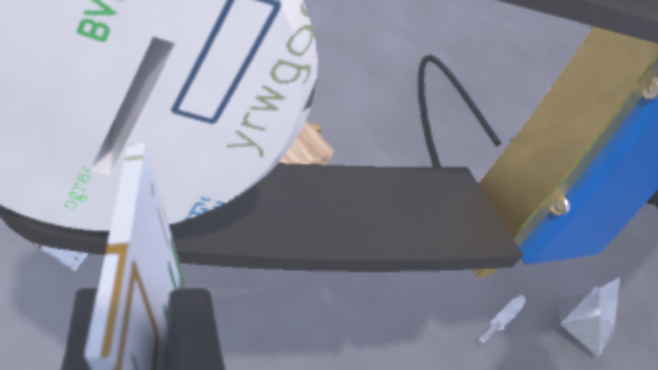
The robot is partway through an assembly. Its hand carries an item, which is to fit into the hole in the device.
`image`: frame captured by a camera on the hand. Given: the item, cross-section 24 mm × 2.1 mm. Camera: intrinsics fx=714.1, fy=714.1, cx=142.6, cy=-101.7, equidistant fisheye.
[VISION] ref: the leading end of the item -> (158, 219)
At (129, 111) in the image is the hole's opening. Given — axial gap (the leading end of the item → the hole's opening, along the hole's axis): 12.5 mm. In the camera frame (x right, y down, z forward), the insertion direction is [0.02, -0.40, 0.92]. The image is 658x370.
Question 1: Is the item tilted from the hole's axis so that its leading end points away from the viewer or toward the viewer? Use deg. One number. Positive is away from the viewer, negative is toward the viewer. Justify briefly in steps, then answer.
Leading end at (158, 219)
20 mm back along its center line: (143, 339)
If it were straight, that would be at (157, 356)
The difference has a component of 14.0 px toward the viewer
At about 4.62 px/mm, that's 14.0 / 4.62 = 3.0 mm
Its rear end leans asin(3.0 / 20) = 9° that way, so its leading end points away from the viewer
Answer: 9
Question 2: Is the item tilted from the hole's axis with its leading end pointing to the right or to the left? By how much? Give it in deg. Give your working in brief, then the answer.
Leading end at (158, 219)
20 mm back along its center line: (143, 339)
If it were straight, that would be at (157, 356)
The difference has a component of 14.7 px to the left
At about 9.75 px/mm, that's 14.7 / 9.75 = 1.5 mm
Its rear end leans asin(1.5 / 20) = 4° that way, so its leading end points to the right
Answer: 4° right
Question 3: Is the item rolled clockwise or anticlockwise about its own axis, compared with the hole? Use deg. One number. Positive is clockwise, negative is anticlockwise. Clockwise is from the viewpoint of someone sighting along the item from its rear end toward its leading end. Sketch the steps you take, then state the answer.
Across its leading end, its midline runs from (150, 220) to (166, 218)
Matched to the hole, that would run from (150, 216) to (166, 222)
So it's rolled about 34° anticlockwise
Answer: -34
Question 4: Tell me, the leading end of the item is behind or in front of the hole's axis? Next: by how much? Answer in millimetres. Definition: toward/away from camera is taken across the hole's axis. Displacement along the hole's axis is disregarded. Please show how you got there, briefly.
Leading end at (158, 219), hole at (129, 111)
Gap along the axis ≈ 12.5 mm
Pushed straight in, it lands at (158, 151)
Its miss has a component of 39.4 px away from the viewer
Scale that way ≈ 5.44 px/mm
Offset = 39.4 / 5.44 = 7.2 mm
Answer: 7.2 mm behind
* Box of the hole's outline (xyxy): [90, 36, 175, 175]
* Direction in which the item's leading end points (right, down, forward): [0.09, -0.25, 0.96]
